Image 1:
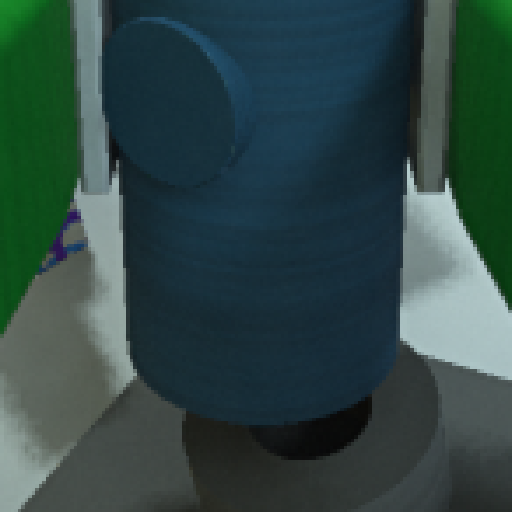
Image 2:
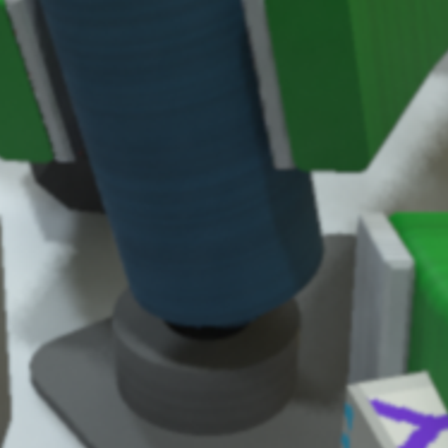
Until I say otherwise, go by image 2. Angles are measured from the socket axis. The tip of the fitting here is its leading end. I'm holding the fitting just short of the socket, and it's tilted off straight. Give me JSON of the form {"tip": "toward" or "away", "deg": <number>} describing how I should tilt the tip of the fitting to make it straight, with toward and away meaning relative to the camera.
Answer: {"tip": "toward", "deg": 3}

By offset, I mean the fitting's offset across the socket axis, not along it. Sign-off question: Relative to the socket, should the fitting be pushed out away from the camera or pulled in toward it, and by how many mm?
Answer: Out away from the camera, 1.5 mm

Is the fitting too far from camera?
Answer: No

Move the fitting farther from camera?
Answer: Yes

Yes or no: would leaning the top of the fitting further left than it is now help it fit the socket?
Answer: no

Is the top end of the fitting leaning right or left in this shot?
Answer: Left.

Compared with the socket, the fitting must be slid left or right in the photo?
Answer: Left

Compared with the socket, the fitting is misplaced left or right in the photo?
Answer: Right
